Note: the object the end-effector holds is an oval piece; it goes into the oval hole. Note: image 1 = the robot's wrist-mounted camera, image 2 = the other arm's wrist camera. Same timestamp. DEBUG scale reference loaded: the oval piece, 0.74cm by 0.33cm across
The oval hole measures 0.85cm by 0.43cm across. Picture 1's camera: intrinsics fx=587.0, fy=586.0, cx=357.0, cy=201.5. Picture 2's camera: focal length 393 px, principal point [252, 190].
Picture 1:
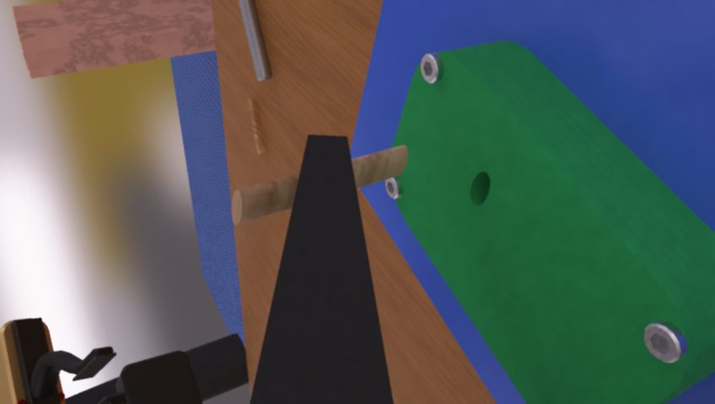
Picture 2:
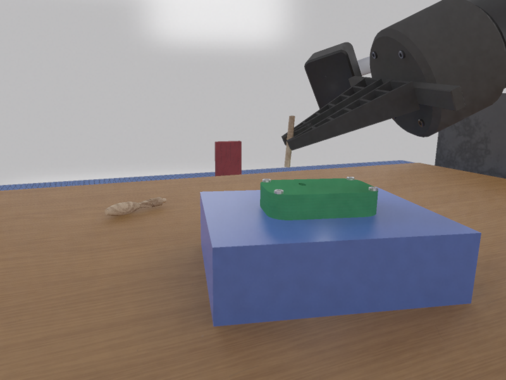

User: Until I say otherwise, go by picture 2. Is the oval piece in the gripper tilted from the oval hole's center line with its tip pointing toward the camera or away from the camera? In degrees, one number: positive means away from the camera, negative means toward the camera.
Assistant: -7
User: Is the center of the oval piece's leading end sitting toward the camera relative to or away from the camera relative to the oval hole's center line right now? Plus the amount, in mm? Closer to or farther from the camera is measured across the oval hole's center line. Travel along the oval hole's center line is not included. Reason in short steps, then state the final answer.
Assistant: Picture 2: tip at [287, 167], oval hole at [302, 184]
Picture 1: tip at [400, 160], oval hole at [479, 189]
Let g be the gap along the axis, d the offset away from picture 2's camera, and s the offset to the right in picture 2
s ≈ -10.2 mm
In picture 2 it looks 10.7 mm out along the axis: 0.98 g + 0.2 d = 10.7
In picture 1 it looks 12.1 mm out along the axis: 0.81 g - 0.56 d - 0.15 s = 12.1
Solving: g = 11.4 mm, d = -2.4 mm
Answer: Toward, 2.4 mm
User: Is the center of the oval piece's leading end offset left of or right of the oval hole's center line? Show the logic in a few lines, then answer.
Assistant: Tip at [287, 167], oval hole at [302, 184]
Gap along the axis ≈ 11.4 mm
Pushed straight in, it lands at [286, 184]
Its miss has a component of 15.7 px left
Scale that way ≈ 1.54 px/mm
Offset = 15.7 / 1.54 = 10.2 mm
Answer: Left
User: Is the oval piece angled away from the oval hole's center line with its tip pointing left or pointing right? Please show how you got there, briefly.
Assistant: Tip at [287, 167]
30 mm back along its center line: [291, 120]
If it were straight, that would be at [288, 120]
The difference has a component of 3.1 px right
At about 1.58 px/mm, that's 3.1 / 1.58 = 2.0 mm
Its back end leans asin(2.0 / 30) = 4° that way, so its tip points left
Answer: Left
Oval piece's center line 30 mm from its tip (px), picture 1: [252, 203]
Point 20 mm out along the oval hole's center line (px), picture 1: [386, 218]
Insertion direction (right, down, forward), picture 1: [0.88, -0.26, 0.41]
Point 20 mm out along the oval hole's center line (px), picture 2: [303, 153]
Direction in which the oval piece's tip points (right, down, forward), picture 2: [-0.09, 0.99, 0.10]
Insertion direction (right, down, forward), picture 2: [-0.01, 0.98, 0.22]
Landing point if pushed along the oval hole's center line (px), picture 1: [450, 147]
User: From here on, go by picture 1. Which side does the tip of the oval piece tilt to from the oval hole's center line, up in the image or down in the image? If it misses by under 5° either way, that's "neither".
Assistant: neither
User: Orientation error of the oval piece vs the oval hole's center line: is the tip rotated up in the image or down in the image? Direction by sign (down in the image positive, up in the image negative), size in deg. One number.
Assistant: -1
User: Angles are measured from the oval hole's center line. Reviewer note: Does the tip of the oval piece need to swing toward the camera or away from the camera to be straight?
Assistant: The tip needs to swing 8° toward the camera.
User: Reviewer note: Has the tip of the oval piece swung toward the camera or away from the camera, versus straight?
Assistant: The tip has swung 8° away from the camera.
